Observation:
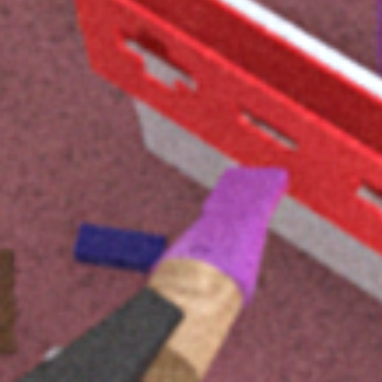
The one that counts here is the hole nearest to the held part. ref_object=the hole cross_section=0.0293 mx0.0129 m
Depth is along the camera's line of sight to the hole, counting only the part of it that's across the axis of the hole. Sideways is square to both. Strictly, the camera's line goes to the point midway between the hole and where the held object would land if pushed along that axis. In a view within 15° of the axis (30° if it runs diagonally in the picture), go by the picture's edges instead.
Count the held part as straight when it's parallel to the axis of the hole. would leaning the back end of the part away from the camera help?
yes
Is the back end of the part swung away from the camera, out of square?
No
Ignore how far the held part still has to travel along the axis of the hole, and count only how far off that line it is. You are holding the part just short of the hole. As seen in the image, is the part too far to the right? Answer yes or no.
Yes
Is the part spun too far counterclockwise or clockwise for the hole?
Counterclockwise
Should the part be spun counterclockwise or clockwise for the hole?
Clockwise
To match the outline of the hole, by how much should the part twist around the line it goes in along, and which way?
Clockwise, 25°.
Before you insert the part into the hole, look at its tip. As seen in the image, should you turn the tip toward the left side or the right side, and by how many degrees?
The right side, 9 degrees
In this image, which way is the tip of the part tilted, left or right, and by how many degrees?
Left, 9 degrees
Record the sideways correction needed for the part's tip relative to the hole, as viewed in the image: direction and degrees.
Right, 9°
